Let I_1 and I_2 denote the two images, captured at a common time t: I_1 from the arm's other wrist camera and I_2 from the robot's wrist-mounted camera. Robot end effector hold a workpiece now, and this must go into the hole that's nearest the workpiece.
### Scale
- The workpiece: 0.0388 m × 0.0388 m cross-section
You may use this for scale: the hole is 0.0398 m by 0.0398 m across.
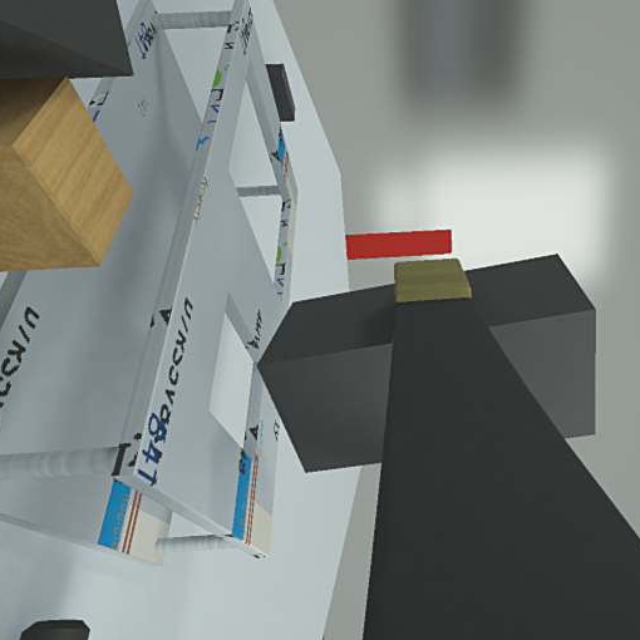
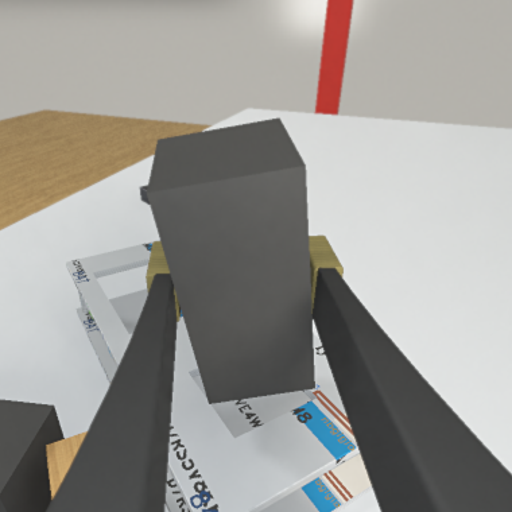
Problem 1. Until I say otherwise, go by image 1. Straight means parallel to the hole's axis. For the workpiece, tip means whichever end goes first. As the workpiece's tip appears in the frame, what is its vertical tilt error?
Tip tilted down
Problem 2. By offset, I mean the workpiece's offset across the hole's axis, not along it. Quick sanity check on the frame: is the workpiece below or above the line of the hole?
Below
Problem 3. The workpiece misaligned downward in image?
Yes
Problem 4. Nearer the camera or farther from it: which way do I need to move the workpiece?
Farther from it.
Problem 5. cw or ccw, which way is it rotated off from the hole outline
cw
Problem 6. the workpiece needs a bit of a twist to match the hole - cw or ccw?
ccw
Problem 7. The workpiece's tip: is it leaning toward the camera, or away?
away
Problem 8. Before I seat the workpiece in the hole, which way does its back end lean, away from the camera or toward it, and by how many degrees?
Toward the camera, by 9.3 degrees.
